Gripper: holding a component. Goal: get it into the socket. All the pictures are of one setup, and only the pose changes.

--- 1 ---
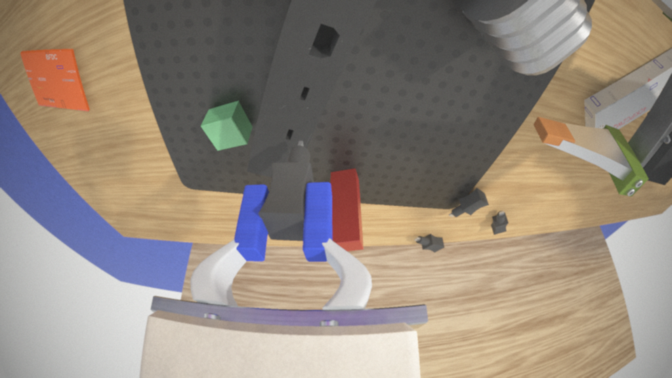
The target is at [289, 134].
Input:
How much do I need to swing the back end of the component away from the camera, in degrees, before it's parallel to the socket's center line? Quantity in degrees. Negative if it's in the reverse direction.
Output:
3
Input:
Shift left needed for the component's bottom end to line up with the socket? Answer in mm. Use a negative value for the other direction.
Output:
6.6
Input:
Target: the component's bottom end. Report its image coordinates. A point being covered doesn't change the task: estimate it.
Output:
[301, 145]
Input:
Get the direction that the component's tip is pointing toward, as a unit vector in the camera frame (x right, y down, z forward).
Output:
[0.05, -0.77, 0.64]

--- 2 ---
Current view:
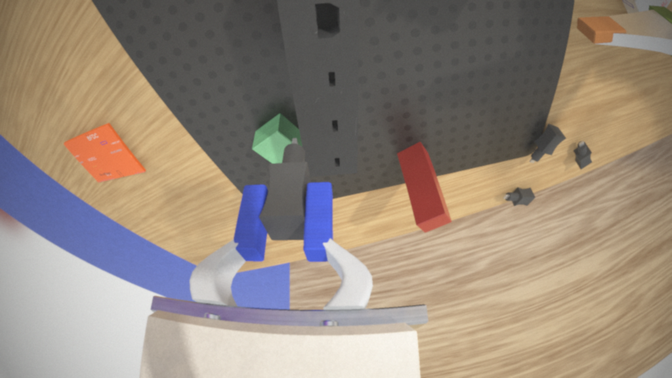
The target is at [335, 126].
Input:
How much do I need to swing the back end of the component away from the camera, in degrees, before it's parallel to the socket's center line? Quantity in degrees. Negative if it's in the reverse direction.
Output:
0
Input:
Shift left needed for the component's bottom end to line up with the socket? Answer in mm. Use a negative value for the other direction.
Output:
-18.8
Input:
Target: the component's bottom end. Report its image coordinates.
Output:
[295, 143]
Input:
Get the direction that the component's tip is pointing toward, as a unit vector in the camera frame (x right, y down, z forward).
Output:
[-0.01, -0.80, 0.60]

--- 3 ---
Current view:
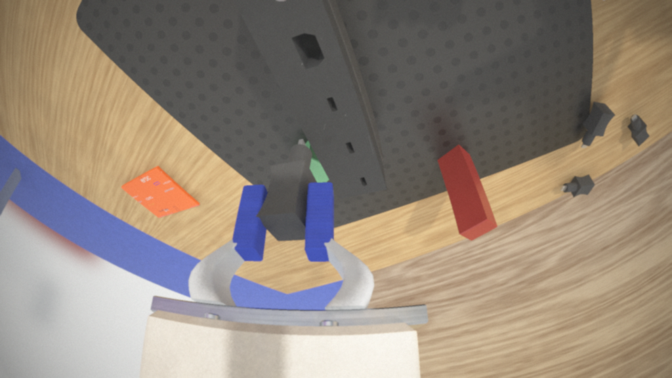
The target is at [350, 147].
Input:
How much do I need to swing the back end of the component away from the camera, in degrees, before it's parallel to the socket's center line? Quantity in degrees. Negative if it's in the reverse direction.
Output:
-1
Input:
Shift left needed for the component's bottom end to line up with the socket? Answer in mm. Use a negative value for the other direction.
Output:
-22.2
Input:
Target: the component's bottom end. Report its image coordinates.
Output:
[303, 144]
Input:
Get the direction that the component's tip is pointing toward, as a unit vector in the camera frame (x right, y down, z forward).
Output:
[0.07, -0.79, 0.61]

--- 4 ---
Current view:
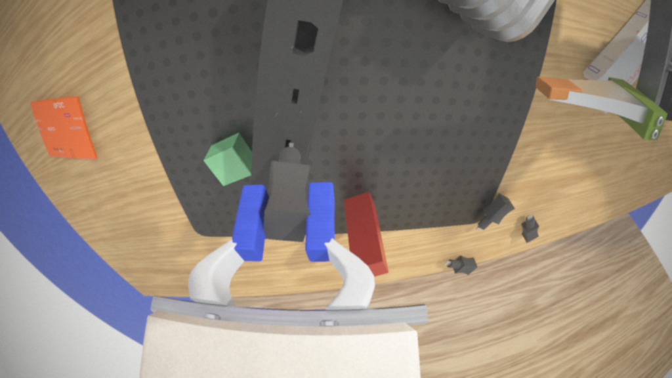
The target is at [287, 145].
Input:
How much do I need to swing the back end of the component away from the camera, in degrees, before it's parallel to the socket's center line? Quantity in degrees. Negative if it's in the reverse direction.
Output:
-6
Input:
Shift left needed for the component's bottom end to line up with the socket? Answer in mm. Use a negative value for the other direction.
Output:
1.6
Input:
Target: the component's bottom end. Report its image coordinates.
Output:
[290, 148]
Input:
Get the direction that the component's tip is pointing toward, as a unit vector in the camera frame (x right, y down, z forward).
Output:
[-0.07, -0.74, 0.67]

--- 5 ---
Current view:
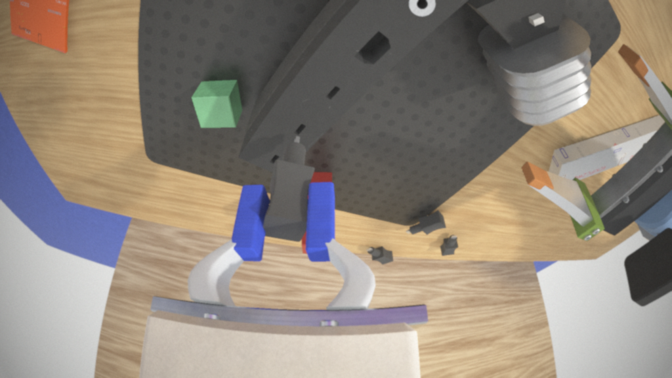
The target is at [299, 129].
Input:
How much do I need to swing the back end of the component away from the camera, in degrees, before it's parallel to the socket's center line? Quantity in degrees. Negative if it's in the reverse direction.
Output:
-3
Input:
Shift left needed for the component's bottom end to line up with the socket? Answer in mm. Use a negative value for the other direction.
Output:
-0.9
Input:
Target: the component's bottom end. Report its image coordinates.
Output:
[296, 140]
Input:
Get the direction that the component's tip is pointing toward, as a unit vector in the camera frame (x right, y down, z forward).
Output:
[0.02, -0.83, 0.56]

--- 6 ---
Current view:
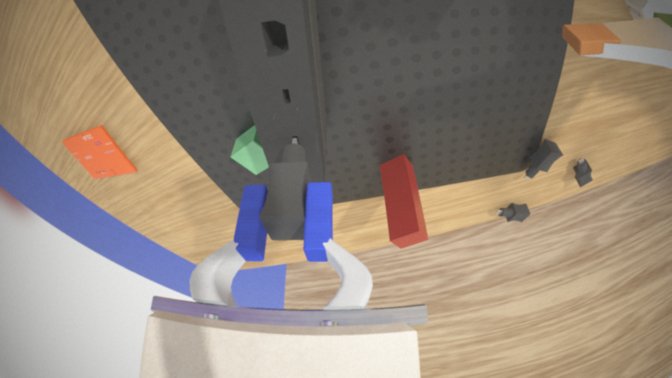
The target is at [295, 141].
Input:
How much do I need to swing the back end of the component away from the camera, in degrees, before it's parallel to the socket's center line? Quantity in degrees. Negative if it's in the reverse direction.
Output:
0
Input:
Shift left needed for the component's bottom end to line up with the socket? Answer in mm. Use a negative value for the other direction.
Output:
0.0
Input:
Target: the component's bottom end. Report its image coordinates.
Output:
[295, 143]
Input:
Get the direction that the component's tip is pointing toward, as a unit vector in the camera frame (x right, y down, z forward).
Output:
[-0.01, -0.80, 0.60]

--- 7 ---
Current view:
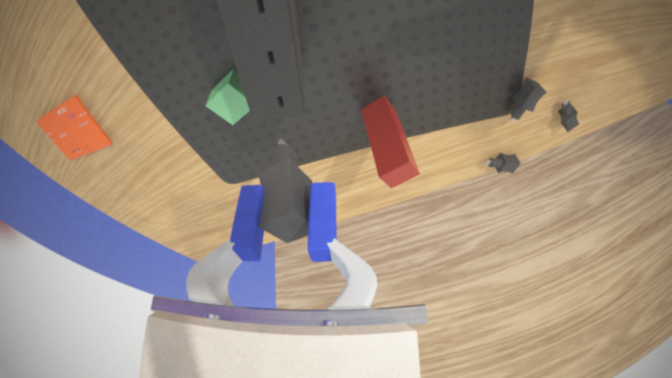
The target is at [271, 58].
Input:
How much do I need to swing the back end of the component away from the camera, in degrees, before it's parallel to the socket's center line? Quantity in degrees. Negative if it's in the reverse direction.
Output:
1
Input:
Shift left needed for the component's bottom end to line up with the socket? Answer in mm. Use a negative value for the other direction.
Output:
9.4
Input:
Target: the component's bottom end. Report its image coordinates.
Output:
[283, 143]
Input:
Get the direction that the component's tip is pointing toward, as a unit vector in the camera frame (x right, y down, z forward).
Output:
[-0.17, -0.80, 0.58]

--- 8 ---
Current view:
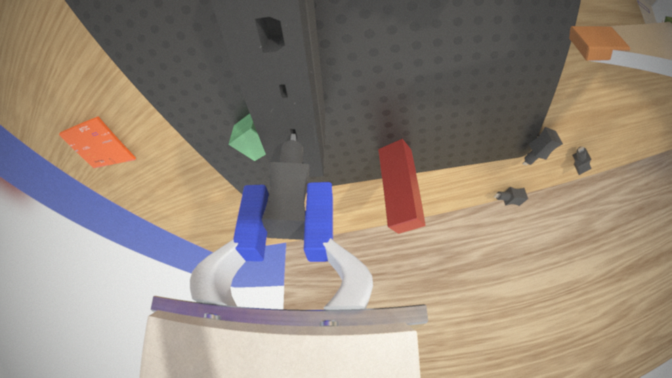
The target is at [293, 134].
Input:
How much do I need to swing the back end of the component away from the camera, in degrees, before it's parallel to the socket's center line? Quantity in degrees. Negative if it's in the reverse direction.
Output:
0
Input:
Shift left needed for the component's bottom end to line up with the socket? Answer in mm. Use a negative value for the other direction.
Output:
0.1
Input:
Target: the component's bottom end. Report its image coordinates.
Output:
[293, 138]
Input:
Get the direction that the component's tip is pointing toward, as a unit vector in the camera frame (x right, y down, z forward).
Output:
[-0.01, -0.86, 0.51]
